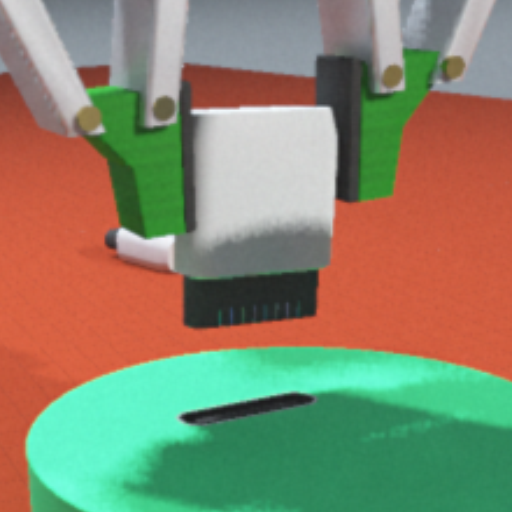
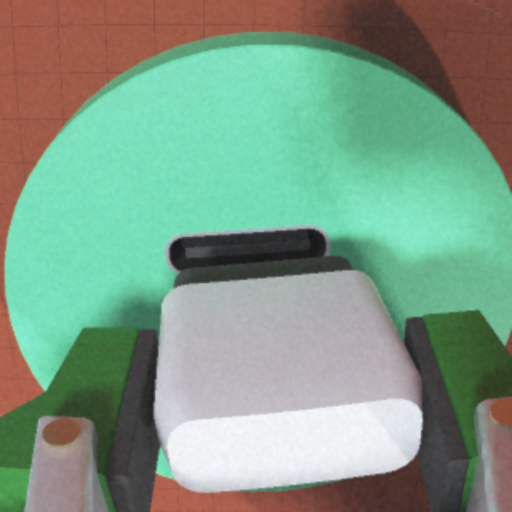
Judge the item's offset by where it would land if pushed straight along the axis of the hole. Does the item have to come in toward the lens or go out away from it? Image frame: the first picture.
in

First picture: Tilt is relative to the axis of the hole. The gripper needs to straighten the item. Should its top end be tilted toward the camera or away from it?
toward

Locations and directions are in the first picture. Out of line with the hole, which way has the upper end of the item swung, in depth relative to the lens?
Away from the lens
